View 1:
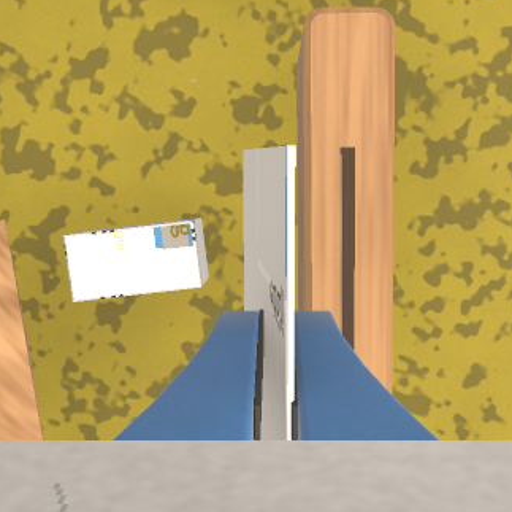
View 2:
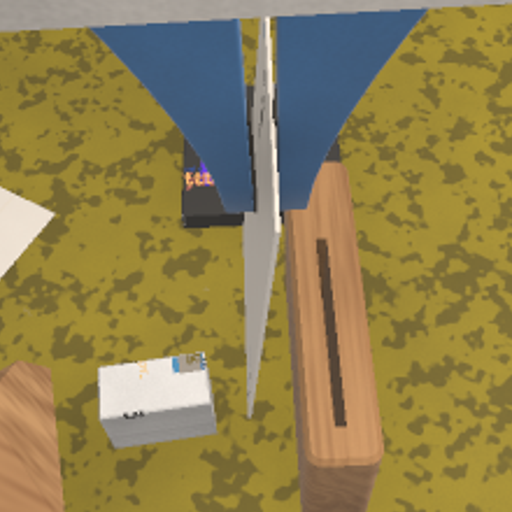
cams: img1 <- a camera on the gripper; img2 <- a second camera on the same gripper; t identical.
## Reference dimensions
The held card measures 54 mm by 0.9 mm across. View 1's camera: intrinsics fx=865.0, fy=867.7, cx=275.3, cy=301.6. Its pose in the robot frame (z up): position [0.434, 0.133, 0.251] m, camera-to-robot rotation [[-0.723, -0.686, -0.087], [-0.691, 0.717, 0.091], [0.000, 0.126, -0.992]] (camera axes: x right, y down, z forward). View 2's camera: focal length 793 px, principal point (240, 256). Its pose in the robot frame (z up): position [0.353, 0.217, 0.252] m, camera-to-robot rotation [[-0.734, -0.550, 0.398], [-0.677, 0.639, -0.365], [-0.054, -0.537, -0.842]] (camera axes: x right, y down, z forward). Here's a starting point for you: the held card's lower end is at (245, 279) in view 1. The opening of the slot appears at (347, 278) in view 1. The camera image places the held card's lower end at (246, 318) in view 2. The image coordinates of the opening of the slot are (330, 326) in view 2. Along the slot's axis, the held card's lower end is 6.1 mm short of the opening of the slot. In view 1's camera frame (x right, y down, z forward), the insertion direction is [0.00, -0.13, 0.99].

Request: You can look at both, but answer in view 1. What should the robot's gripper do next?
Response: Tilt the held card's back end 5 degrees left and 2 degrees up in the image, pivoting on its leading end. Shift the held card 22.0 mm right. Then guide it straight in.
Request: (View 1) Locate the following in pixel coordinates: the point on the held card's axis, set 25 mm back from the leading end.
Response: (253, 299)
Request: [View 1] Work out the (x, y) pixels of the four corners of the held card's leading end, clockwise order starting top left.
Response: (243, 156), (247, 156), (248, 397), (244, 397)
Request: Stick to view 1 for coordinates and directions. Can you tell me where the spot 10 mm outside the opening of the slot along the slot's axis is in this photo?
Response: (351, 282)
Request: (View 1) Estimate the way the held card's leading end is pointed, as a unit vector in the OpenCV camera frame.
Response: [-0.09, -0.17, 0.98]
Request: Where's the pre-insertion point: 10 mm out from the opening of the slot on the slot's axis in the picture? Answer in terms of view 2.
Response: (331, 308)
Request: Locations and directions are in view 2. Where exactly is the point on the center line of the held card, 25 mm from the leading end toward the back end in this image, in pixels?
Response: (251, 271)
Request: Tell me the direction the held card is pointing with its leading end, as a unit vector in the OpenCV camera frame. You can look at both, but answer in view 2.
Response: [-0.04, 0.50, 0.86]
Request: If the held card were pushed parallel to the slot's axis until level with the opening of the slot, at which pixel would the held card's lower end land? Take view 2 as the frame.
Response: (247, 328)
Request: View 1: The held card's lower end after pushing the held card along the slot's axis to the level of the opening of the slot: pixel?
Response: (246, 277)
